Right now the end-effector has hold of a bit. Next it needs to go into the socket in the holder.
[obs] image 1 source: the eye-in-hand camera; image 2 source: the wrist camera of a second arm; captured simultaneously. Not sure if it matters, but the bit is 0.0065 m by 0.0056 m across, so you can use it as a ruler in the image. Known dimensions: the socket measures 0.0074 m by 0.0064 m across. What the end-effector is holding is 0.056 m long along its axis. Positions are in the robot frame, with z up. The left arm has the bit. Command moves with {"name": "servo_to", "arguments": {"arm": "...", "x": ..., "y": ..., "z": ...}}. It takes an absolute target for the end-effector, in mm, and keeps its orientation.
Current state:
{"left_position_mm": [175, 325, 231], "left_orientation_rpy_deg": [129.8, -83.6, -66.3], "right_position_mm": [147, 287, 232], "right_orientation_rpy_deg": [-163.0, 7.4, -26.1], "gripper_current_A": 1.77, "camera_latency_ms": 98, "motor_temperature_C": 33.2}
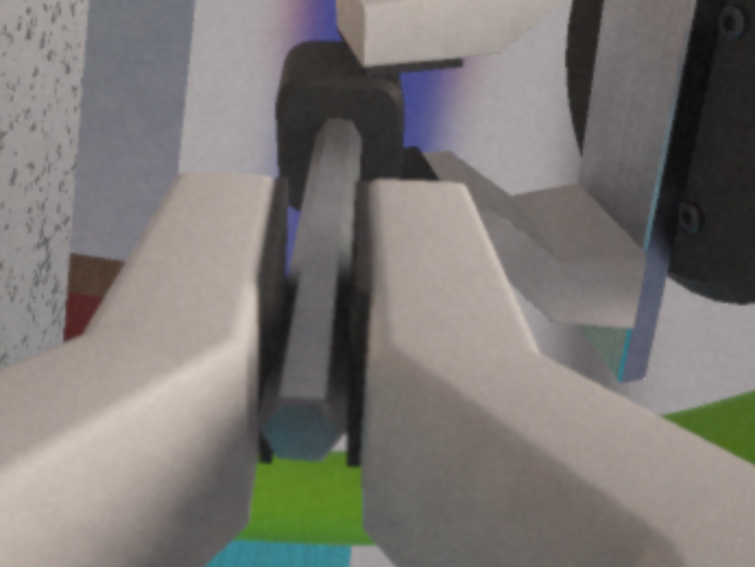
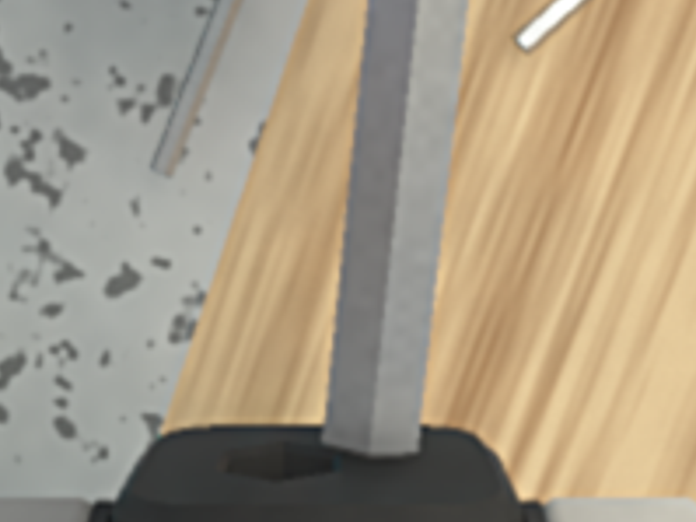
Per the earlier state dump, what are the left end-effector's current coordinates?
[175, 325, 231]

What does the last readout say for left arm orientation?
[129.8, -83.6, -66.3]
